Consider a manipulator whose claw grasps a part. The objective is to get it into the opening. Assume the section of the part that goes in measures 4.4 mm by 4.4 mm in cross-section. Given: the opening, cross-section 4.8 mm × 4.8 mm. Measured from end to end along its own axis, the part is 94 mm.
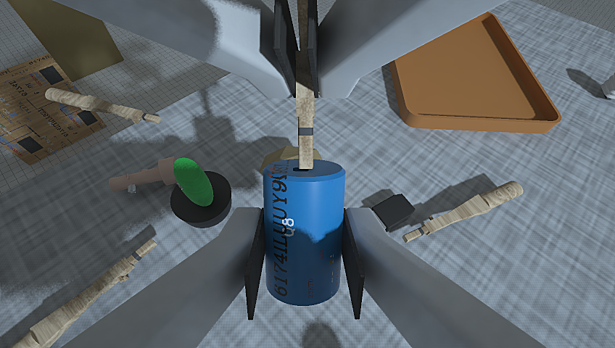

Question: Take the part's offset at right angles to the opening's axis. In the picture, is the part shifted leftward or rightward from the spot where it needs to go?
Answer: It's shifted rightward.

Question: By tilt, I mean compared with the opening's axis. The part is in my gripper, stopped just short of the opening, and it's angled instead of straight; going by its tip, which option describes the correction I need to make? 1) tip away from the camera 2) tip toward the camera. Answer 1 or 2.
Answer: 1

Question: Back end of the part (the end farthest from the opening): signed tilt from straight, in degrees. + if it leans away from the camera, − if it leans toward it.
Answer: 6°

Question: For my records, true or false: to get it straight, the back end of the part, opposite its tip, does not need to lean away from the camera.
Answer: True
